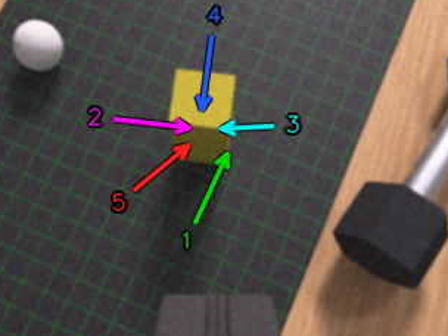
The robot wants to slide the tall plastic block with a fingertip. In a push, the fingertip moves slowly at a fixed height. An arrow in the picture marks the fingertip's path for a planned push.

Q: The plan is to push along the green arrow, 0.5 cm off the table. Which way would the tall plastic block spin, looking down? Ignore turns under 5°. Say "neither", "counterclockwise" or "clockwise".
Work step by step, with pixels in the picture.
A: The push goes from (195, 222) to (227, 154).
In the picture, it goes mostly up.
The center of mass is at (203, 122). Projected to the push's height, it's at (205, 138).
The push's line passes right of the center of mass.
Pushing up, right of the center of mass, turns it counterclockwise.
Answer: counterclockwise
